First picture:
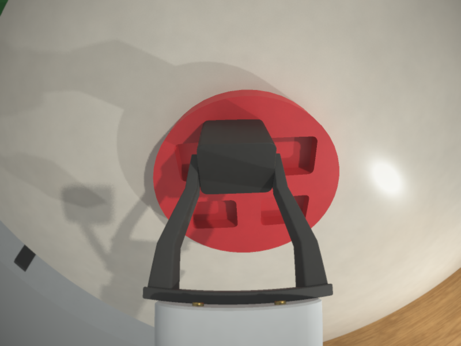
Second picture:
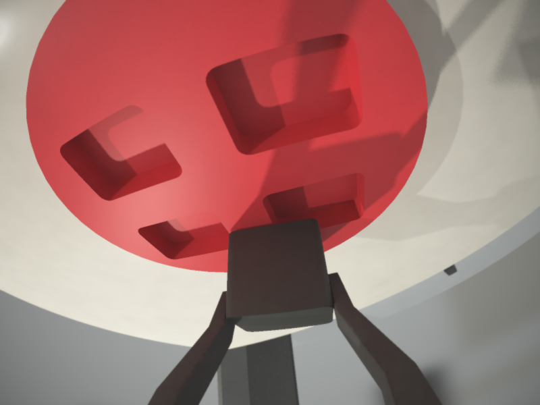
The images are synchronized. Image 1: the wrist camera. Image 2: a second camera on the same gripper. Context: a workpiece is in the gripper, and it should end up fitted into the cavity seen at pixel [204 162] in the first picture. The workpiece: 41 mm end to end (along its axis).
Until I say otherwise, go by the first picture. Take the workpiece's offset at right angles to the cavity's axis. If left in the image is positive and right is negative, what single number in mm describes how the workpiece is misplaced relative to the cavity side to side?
-20 mm
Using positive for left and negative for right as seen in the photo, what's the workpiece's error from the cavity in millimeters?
-20 mm
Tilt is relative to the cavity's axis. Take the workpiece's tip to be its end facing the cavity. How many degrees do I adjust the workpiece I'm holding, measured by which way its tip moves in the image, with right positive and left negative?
2°
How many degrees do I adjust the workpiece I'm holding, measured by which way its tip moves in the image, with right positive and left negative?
2°
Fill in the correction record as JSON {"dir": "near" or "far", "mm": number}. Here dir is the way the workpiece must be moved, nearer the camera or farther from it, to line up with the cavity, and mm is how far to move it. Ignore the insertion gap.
{"dir": "far", "mm": 21}
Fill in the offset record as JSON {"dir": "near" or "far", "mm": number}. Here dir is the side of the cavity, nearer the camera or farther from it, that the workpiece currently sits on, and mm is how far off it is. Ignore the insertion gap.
{"dir": "near", "mm": 21}
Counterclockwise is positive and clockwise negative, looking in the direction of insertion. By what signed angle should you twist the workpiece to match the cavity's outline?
+3°
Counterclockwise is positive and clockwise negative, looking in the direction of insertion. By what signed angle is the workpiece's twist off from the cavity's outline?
-3°
